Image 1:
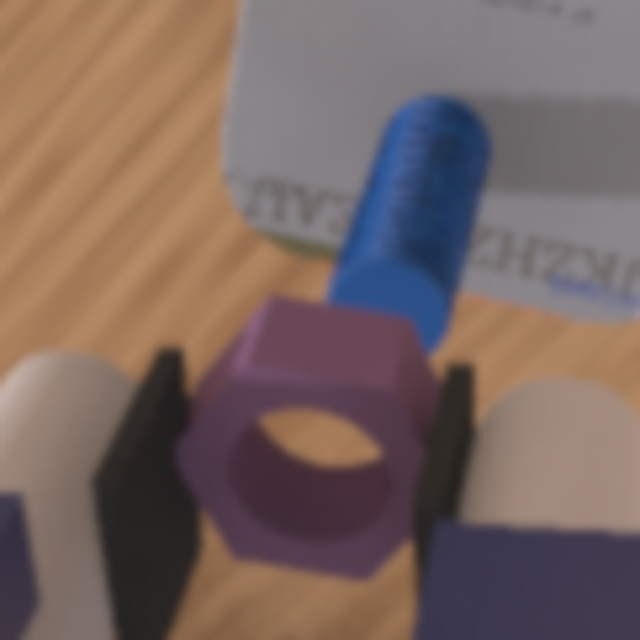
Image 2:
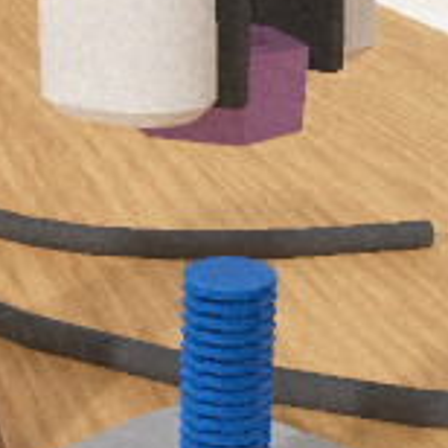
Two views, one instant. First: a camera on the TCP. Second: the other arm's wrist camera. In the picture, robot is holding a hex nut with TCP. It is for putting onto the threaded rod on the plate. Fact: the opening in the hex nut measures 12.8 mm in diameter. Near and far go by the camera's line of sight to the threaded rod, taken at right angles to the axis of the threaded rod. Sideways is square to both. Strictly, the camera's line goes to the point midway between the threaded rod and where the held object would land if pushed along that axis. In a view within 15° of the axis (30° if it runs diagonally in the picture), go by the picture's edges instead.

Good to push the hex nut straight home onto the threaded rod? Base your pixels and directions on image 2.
Not yet. Tilt the hex nut's rear end 2° left, pivoting on its leading end. Move the hex nut 3 mm right. Then guide it straight on.
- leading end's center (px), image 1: (330,402)
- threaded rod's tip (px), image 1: (386,315)
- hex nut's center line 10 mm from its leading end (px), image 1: (309,476)
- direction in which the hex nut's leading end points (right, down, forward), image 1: [-0.03, -0.53, 0.85]
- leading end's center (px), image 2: (208,122)
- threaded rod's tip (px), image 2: (230,271)
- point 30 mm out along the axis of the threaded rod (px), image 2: (237,25)
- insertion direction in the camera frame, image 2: [-0.04, 0.94, 0.34]
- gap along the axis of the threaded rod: 19 mm
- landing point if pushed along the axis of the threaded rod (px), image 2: (205,270)
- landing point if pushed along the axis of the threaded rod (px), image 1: (366,289)
